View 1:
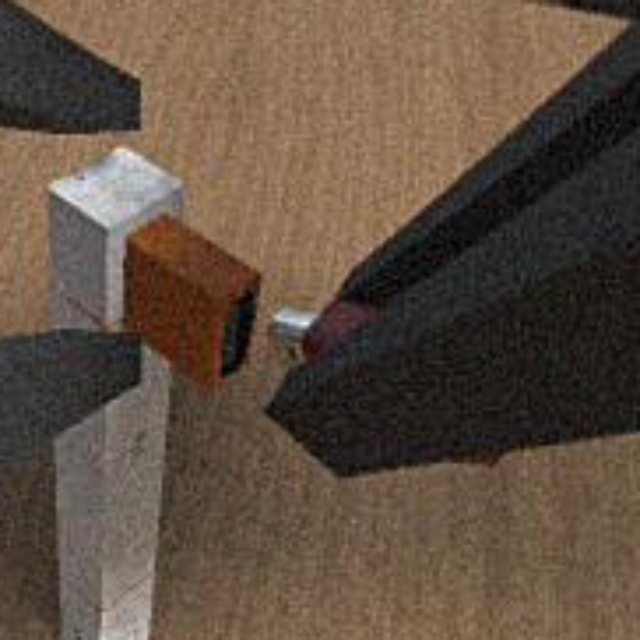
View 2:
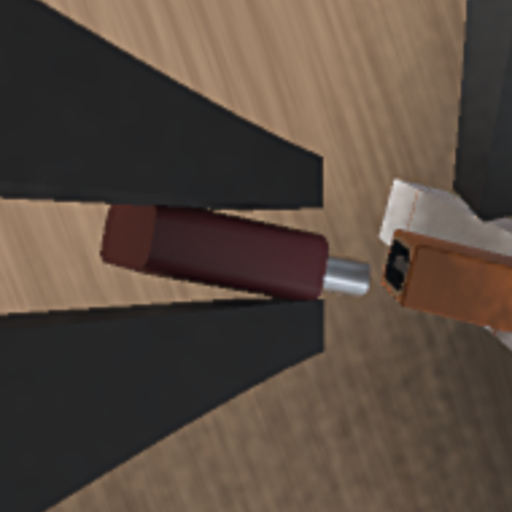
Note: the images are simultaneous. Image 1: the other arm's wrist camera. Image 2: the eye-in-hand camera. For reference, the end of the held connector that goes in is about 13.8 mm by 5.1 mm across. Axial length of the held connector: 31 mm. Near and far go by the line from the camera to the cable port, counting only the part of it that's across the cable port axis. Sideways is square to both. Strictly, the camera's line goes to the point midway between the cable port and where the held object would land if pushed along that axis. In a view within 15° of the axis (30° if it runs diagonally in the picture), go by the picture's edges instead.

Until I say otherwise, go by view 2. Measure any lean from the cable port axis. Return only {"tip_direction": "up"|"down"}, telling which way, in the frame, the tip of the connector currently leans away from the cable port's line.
{"tip_direction": "up"}

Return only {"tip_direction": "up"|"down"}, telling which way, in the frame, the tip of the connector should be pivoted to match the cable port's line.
{"tip_direction": "down"}

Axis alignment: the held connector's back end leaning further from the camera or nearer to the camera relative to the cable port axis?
Nearer

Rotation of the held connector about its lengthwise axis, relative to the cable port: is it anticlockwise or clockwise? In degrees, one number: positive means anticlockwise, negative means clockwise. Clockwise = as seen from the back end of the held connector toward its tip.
+11

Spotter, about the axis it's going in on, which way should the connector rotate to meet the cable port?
Clockwise

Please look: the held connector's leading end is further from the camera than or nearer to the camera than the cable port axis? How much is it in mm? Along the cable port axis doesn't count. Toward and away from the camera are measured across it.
Further, 1 mm

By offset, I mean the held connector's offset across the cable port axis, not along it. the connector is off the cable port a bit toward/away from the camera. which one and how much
away, 1 mm
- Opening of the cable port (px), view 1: (237, 335)
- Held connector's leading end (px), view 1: (291, 354)
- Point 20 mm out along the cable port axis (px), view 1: (356, 419)
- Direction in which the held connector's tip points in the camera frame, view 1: [-0.60, -0.09, 0.80]
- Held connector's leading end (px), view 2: (341, 275)
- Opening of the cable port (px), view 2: (397, 264)
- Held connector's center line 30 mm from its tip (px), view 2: (137, 235)
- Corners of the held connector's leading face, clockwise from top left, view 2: (316, 254), (374, 260), (367, 299), (310, 290)
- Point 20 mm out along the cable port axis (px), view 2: (251, 229)
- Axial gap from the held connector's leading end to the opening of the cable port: 7 mm
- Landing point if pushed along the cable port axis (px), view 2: (389, 287)
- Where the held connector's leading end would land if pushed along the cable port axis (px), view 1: (252, 327)

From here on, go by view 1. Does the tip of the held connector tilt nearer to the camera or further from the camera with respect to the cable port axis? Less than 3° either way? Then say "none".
Further

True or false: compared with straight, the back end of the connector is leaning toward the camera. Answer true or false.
true
